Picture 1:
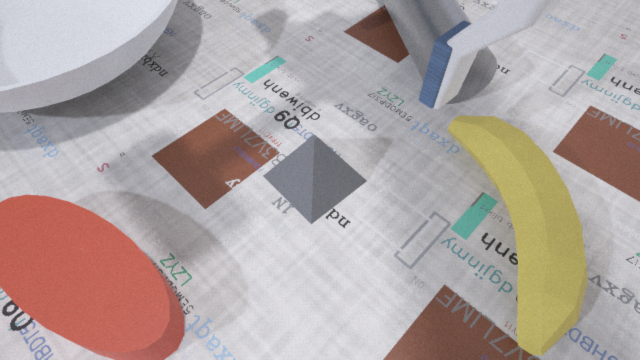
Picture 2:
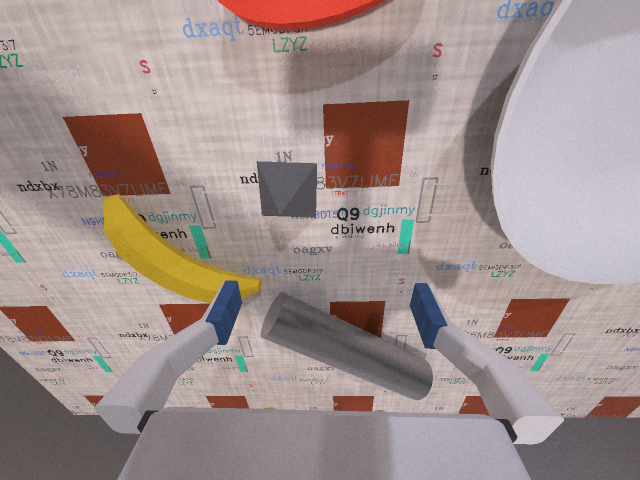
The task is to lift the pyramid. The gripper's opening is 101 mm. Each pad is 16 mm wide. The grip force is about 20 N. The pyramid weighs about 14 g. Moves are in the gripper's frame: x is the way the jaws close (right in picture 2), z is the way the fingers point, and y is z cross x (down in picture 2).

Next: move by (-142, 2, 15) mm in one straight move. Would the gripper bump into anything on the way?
No.

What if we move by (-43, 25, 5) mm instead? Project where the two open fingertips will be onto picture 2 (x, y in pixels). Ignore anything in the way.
(183, 313) and (336, 316)

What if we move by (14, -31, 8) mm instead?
(260, 240) and (444, 242)

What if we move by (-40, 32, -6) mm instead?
(183, 335) and (340, 338)

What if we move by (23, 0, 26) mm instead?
(284, 265) and (435, 267)

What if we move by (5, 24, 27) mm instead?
(262, 291) and (402, 293)

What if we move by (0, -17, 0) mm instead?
(235, 268) and (417, 271)

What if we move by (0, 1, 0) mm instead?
(240, 292) and (411, 295)

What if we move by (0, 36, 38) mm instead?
(261, 292) and (390, 294)
